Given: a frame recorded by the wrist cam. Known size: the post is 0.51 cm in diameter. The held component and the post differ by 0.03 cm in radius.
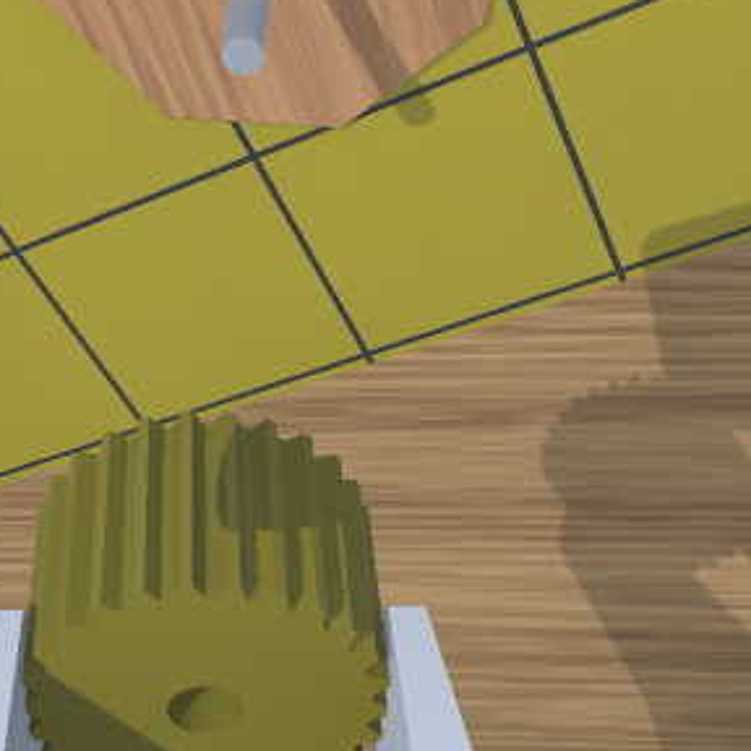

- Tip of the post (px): (242, 56)
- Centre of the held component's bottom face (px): (203, 536)
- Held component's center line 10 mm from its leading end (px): (204, 626)
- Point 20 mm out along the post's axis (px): (231, 152)
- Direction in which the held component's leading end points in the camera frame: [-0.01, -0.70, 0.72]
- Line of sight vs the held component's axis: 45.7 deg
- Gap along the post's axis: 75.3 mm
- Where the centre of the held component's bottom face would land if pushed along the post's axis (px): (253, 64)
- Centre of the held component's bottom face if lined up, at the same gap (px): (187, 528)

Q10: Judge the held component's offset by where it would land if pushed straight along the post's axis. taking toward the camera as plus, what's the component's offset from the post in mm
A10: -0.9 mm

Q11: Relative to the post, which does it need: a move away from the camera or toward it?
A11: toward

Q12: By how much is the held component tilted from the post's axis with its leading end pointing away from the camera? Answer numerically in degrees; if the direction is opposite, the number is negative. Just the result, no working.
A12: 3.1

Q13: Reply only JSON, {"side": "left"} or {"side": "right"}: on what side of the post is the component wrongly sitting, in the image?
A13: {"side": "right"}

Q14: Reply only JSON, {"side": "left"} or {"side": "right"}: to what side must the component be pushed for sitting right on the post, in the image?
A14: {"side": "left"}

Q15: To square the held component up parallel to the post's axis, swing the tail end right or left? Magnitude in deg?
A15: 4.7 deg left
